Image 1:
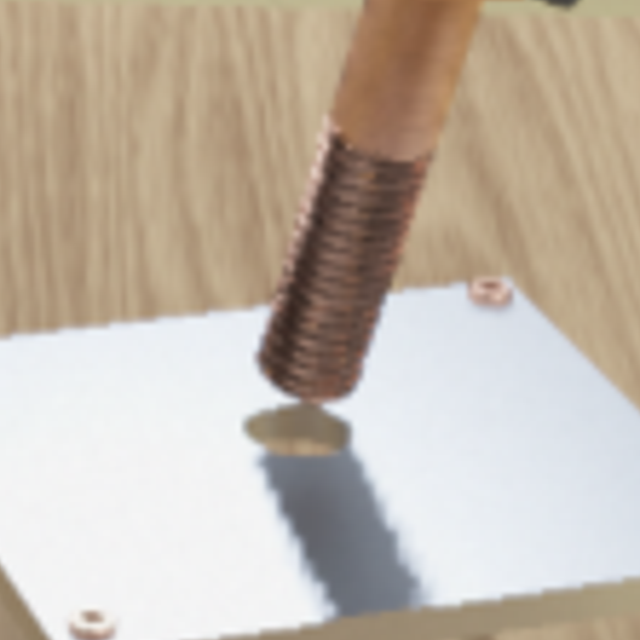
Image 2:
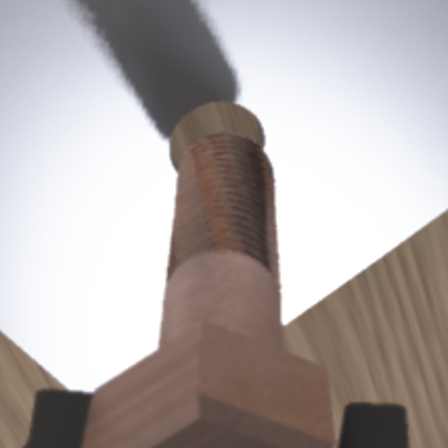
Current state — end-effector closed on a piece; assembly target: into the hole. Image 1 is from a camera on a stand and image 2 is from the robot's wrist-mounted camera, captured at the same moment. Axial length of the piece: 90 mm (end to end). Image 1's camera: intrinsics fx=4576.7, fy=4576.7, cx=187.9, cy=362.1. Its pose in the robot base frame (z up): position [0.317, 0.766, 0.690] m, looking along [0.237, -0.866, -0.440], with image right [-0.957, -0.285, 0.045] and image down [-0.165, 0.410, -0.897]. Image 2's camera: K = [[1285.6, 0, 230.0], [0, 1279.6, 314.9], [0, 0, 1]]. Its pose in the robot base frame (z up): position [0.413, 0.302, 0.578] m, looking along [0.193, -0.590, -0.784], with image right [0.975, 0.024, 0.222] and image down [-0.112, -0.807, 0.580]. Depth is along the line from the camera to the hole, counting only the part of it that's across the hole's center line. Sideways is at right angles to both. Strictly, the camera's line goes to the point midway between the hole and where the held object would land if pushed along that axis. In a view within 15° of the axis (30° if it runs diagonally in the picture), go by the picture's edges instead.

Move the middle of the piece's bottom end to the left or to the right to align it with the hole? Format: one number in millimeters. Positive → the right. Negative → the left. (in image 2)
0.7
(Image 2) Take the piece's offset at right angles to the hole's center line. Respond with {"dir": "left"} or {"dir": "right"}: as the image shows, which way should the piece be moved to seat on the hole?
{"dir": "right"}
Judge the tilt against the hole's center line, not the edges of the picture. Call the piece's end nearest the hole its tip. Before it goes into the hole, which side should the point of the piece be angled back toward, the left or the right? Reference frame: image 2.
It should be angled back toward the left.
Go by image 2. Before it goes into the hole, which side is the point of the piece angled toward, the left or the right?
It's angled toward the right.
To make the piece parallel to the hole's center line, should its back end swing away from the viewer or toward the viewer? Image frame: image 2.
away
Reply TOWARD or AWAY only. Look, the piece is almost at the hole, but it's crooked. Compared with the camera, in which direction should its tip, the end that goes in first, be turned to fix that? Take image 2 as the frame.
TOWARD
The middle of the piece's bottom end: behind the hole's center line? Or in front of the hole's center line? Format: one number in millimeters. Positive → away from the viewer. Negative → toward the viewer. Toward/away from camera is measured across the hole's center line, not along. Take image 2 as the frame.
0.5
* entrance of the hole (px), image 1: (298, 429)
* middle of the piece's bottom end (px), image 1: (306, 373)
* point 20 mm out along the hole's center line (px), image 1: (306, 303)
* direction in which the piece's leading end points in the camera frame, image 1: [-0.23, 0.77, 0.60]
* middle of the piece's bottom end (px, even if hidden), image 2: (226, 176)
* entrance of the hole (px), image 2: (217, 146)
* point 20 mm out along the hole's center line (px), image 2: (245, 208)
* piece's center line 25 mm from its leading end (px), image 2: (224, 243)
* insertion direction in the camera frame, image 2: [-0.22, -0.58, 0.78]
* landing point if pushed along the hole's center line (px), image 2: (214, 150)
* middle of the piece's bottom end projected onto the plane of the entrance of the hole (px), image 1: (302, 428)
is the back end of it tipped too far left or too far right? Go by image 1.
right
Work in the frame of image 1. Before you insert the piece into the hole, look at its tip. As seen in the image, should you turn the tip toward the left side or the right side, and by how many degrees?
The right side, 11 degrees
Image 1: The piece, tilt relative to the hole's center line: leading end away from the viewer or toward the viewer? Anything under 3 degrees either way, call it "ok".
away
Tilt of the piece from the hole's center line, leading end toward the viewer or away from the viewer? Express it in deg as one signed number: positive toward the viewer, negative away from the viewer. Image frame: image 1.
-11
